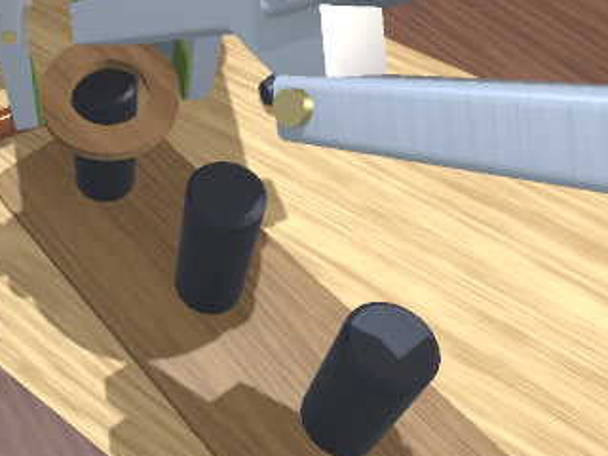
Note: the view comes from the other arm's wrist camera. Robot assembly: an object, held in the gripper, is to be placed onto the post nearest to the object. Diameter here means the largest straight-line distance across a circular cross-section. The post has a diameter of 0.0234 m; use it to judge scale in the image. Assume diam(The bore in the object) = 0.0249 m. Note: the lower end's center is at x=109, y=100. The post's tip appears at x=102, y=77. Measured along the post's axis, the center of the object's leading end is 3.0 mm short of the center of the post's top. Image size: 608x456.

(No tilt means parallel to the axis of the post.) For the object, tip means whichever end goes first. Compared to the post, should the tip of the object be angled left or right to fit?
Left.

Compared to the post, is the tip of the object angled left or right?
Right.

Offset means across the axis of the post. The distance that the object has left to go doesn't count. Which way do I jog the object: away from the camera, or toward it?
away

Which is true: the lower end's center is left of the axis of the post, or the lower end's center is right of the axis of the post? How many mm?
2 mm right

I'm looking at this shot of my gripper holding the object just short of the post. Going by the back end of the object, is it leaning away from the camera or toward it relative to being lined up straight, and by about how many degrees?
Toward the camera, 7°

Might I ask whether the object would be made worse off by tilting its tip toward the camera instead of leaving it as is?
No

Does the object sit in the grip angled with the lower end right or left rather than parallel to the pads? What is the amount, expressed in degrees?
Unclear from this view: probably between 18° left and 10° right. A closer look or another angle would help.

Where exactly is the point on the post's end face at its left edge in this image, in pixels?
x=72, y=78

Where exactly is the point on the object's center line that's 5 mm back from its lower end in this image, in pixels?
x=108, y=91

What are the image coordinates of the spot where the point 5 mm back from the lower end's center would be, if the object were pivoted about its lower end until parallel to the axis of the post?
x=109, y=90

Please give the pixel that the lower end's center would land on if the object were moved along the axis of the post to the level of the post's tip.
x=109, y=106
